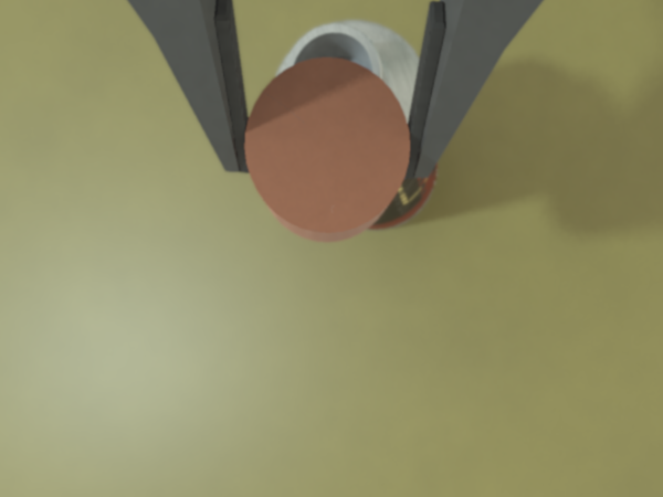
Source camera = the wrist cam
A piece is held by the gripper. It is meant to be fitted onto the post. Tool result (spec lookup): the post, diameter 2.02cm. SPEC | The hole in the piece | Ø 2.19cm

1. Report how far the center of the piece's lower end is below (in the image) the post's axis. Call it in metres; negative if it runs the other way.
0.019
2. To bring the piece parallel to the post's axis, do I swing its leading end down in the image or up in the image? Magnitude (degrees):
2° down
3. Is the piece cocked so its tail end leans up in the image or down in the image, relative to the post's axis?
down
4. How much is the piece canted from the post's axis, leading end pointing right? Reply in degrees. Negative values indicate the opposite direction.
-11
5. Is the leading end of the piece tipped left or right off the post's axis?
left
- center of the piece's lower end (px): (327, 171)
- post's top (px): (331, 77)
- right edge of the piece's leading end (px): (395, 171)
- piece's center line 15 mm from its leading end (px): (327, 155)
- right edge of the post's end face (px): (380, 73)
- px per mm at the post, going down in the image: 5.4
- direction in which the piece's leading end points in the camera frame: [-0.01, -0.19, 0.98]
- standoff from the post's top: 0.005 m
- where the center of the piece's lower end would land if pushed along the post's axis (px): (331, 176)
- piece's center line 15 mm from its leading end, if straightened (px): (310, 151)
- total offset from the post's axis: 0.019 m
